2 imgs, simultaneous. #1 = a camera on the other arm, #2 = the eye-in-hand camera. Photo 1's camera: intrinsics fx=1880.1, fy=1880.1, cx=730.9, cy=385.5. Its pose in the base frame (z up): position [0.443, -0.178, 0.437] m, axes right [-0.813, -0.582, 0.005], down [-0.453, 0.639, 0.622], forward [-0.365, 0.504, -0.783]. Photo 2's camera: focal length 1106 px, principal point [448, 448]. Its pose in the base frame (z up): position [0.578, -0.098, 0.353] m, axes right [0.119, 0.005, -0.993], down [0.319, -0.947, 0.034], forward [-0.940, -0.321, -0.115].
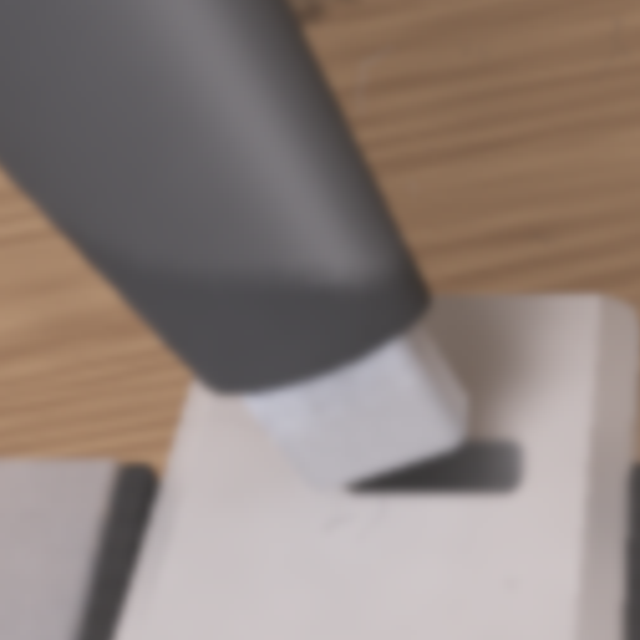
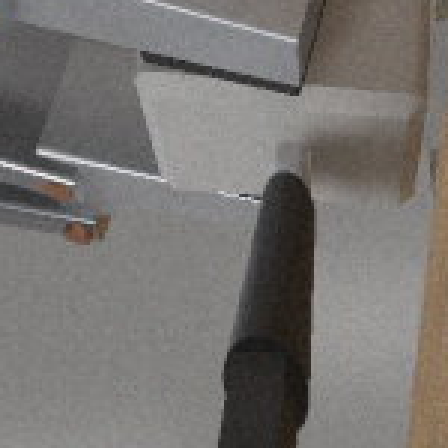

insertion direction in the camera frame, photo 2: [0.03, -0.95, 0.30]
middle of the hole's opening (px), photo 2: [295, 167]
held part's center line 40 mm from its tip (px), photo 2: [266, 390]
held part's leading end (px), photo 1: [389, 444]
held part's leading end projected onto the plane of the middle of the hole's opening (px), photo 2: [295, 158]
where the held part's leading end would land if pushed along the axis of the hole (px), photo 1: [393, 466]
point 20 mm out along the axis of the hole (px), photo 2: [285, 296]
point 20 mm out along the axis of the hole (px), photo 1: [391, 191]
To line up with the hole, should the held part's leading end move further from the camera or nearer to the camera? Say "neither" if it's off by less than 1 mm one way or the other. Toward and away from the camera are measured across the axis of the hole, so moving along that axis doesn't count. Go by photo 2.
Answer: further
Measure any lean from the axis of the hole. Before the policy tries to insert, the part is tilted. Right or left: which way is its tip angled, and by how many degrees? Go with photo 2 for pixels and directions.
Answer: Right, 1.7 degrees
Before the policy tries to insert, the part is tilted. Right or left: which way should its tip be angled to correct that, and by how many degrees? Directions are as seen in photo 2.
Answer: Left, 1.7 degrees
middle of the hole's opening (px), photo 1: [434, 467]
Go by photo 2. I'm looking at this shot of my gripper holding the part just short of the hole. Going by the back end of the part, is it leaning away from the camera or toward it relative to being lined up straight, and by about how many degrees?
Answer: Toward the camera, 19.5°
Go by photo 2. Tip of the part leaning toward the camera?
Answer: No
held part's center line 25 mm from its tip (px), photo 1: [153, 105]
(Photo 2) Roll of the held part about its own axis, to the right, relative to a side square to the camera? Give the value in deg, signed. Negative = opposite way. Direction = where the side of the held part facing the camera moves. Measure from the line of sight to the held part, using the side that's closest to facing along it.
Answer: -11.1
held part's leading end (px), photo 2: [294, 169]
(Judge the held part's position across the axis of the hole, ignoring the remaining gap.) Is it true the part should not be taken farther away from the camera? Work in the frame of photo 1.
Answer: Yes
